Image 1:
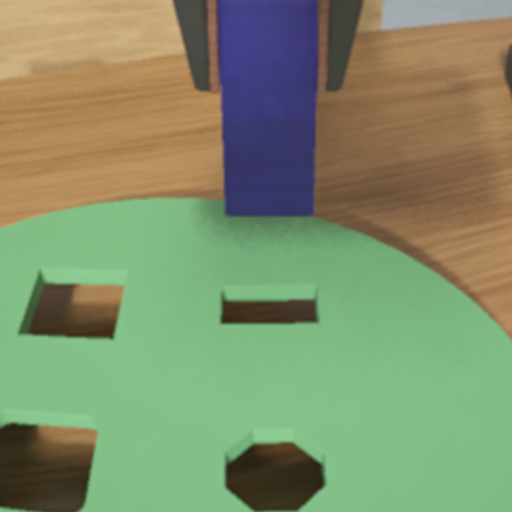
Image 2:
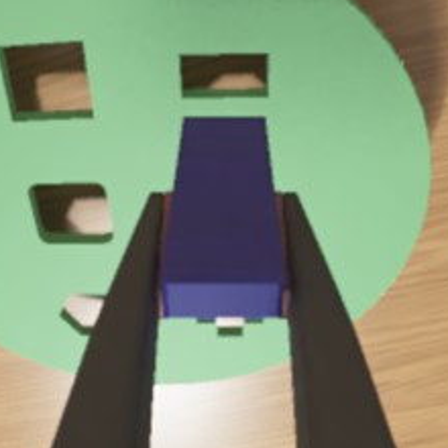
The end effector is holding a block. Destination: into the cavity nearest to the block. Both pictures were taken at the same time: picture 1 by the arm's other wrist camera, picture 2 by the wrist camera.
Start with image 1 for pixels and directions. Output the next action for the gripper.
Tilt the block's rear end 9° closer to the camera, pivoting on its tip. Then push it straight in.
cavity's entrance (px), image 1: [269, 304]
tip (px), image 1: [269, 209]
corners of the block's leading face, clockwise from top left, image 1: [231, 202], [306, 202], [308, 216], [230, 217]
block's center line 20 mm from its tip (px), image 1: [268, 114]
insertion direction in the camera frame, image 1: [0.00, 0.87, 0.50]
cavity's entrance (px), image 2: [224, 76]
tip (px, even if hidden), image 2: [224, 131]
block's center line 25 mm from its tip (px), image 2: [223, 189]
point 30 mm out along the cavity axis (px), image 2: [224, 145]
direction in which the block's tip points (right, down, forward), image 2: [0.01, -0.54, 0.84]
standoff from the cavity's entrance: 26 mm
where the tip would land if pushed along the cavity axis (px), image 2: [224, 72]
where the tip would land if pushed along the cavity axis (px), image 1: [269, 301]
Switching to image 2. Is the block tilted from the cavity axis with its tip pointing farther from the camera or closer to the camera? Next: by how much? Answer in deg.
9° farther
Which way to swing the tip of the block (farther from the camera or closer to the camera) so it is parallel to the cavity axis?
closer
